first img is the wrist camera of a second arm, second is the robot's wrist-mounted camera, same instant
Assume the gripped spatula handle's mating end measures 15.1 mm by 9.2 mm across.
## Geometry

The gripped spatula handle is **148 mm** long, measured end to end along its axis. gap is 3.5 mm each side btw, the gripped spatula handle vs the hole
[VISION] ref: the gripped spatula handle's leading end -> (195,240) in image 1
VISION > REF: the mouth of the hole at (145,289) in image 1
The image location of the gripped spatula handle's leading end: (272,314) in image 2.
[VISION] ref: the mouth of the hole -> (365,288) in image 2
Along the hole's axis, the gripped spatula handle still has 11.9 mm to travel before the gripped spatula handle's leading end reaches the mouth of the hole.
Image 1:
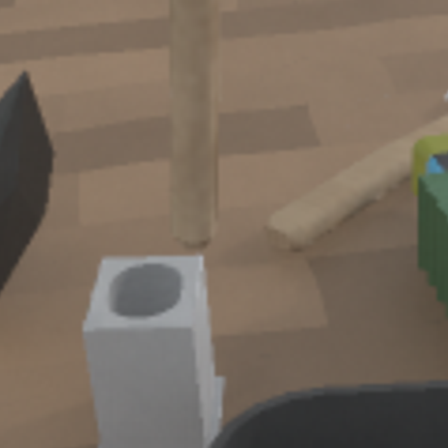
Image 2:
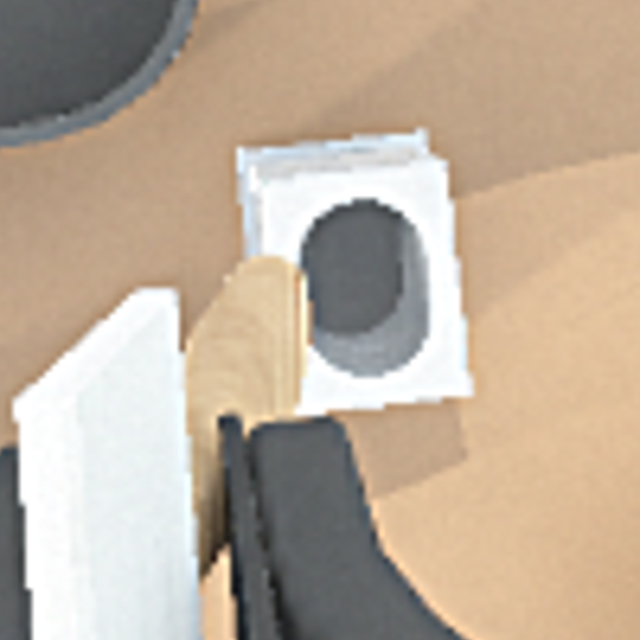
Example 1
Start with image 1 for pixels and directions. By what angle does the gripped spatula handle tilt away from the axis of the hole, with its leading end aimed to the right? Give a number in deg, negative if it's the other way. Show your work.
Leading end at (195,240)
30 mm back along its center line: (195,112)
If it were straight, that would be at (181,111)
The difference has a component of 12.9 px to the right
At about 4.97 px/mm, that's 12.9 / 4.97 = 2.6 mm
Its back end leans asin(2.6 / 30) = 5° that way, so its leading end points to the left
Answer: -5
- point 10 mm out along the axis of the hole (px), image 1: (139,250)
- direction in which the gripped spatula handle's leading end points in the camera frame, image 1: [-0.01, 0.86, 0.51]
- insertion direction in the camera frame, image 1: [0.08, 0.87, 0.49]
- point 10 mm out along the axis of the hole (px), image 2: (372,298)
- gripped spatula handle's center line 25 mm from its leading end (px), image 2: (259,344)
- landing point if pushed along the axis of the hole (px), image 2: (268,301)
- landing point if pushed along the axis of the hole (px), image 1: (199,287)
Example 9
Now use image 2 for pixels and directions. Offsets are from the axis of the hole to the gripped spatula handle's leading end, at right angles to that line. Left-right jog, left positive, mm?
-12.0 mm
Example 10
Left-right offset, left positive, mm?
12.0 mm
